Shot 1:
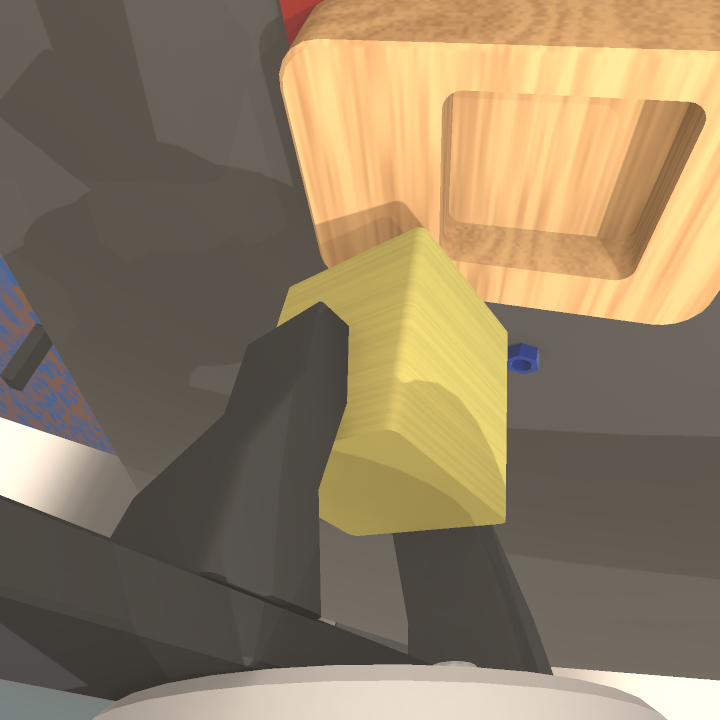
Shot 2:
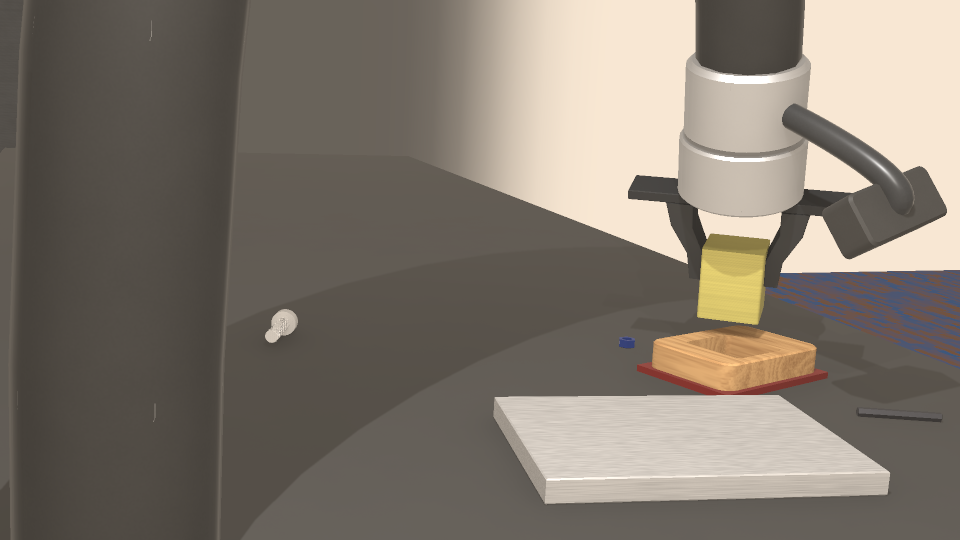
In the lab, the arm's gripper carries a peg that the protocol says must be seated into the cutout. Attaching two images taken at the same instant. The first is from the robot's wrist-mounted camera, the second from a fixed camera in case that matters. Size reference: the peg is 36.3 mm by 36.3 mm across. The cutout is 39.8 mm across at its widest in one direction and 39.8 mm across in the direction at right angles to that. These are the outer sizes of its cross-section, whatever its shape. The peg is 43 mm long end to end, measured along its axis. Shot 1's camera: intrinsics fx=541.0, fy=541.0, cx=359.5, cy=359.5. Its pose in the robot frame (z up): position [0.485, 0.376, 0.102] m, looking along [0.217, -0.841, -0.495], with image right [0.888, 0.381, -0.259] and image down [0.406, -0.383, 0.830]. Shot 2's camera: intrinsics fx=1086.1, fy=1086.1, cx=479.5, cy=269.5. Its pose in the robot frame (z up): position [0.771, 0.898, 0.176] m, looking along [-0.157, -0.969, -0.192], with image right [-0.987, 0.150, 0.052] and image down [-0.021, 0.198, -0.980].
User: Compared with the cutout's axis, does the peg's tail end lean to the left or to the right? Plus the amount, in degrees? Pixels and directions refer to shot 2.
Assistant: 0°

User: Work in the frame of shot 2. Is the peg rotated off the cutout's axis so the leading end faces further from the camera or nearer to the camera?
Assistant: further

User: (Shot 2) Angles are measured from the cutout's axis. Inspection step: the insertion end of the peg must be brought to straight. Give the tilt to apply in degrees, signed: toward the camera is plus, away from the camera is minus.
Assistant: 7°

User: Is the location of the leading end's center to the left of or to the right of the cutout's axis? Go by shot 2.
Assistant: left

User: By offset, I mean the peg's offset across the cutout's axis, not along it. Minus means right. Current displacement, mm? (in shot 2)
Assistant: 3.6 mm

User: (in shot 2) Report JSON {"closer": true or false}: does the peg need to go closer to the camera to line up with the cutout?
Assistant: {"closer": true}

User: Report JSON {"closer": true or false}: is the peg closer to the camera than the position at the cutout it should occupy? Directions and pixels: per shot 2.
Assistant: {"closer": false}

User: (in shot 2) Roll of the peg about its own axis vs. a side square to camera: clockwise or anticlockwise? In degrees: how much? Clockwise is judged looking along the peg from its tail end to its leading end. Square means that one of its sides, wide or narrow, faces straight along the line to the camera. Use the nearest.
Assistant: 5° clockwise

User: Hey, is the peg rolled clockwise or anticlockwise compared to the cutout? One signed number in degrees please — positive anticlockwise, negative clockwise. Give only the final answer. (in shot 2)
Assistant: 33

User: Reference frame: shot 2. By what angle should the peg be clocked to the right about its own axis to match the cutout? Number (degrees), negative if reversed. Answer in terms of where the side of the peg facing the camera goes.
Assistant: -33
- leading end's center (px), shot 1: (398, 312)
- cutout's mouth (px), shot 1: (547, 197)
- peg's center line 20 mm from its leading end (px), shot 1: (385, 386)
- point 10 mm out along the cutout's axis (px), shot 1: (542, 236)
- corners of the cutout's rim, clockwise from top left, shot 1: (442, 89), (715, 103), (629, 282), (438, 259)
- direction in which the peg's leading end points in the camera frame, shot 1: [0.16, -0.80, 0.57]
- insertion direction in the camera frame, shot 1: [0.26, -0.83, 0.49]
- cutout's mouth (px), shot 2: (733, 345)
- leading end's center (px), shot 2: (730, 311)
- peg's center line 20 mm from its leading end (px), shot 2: (733, 280)
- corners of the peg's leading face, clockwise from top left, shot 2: (705, 298), (763, 305), (758, 325), (696, 317)
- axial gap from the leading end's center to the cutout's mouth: 12.4 mm
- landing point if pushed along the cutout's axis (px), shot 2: (728, 331)
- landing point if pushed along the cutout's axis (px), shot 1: (410, 270)
